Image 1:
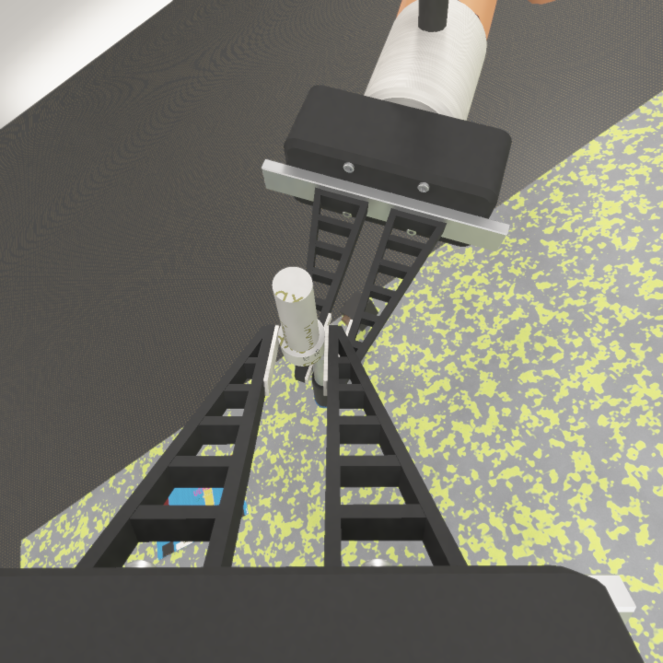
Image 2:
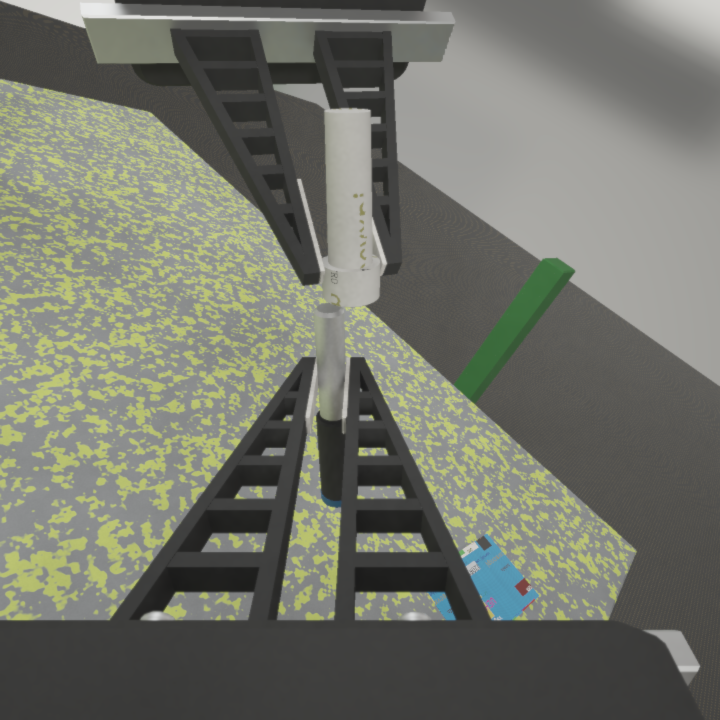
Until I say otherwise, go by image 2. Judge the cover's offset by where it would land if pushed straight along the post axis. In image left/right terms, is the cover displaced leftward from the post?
No
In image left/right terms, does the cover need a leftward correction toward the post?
Yes
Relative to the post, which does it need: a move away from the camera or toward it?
toward
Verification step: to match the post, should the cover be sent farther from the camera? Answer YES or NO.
NO
